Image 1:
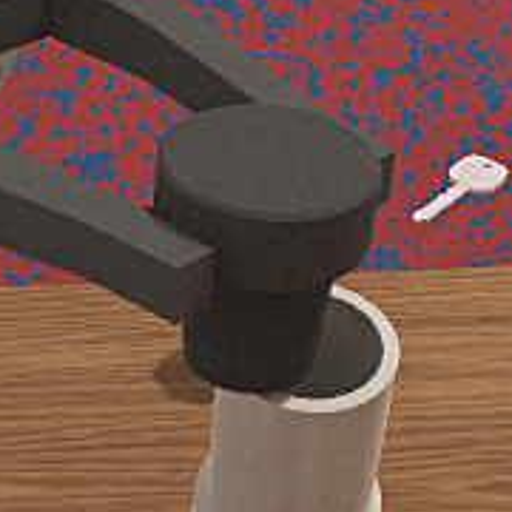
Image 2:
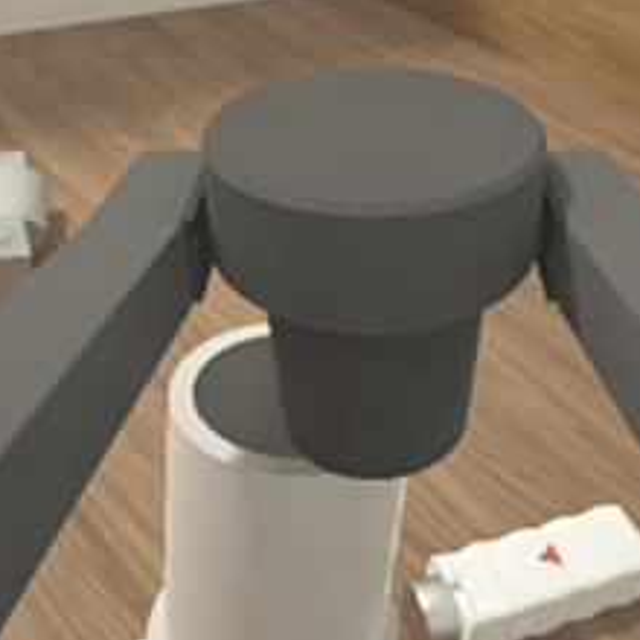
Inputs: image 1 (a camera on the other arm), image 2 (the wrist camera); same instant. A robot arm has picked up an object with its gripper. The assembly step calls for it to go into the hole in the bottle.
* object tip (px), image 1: [249, 350]
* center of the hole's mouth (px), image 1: [309, 343]
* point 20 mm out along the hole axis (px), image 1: [319, 272]
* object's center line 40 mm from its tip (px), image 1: [267, 184]
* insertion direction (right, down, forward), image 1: [-0.10, 0.79, 0.60]
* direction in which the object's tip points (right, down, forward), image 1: [-0.10, 0.87, 0.49]
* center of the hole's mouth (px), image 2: [295, 389]
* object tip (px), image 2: [375, 409]
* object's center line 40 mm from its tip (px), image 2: [375, 169]
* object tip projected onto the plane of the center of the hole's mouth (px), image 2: [374, 420]
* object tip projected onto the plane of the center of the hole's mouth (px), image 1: [249, 357]
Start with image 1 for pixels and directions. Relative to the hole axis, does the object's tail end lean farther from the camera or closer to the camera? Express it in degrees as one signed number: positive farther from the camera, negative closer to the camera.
7.9
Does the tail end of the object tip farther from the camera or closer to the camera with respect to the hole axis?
farther
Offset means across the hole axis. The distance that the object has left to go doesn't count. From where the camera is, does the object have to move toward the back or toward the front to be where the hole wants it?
back
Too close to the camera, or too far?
Too close.
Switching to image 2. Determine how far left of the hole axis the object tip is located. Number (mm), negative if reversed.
-12.3
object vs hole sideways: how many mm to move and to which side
12.3 mm, left
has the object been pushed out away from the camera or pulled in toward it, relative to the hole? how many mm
pulled in toward the camera, 5.7 mm
